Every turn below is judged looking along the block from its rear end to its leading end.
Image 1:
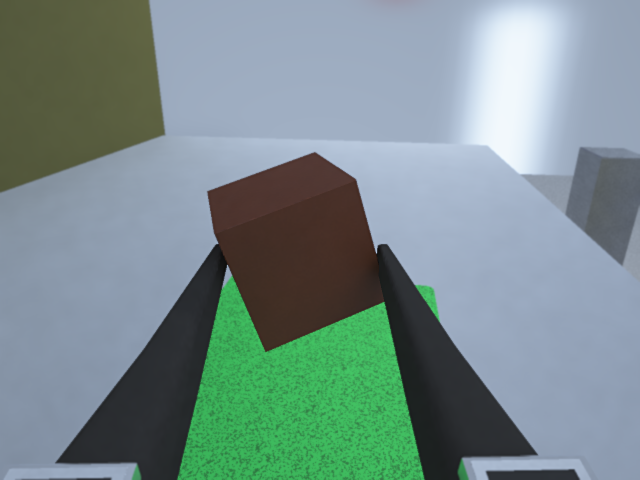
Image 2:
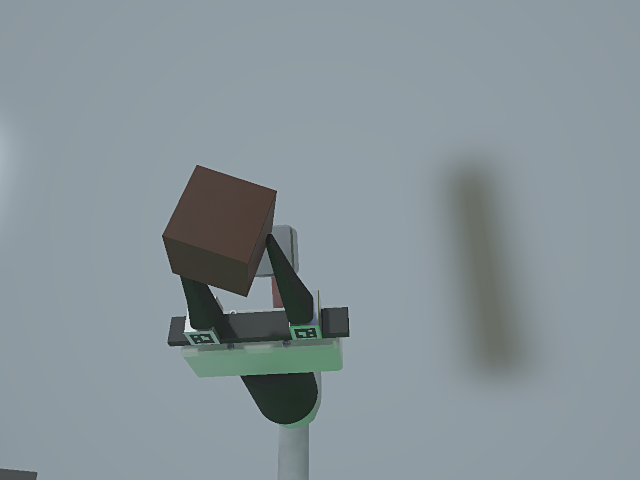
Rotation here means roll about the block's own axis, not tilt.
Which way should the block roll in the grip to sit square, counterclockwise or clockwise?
Clockwise

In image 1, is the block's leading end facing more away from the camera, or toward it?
Away

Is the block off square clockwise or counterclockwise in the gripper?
Counterclockwise
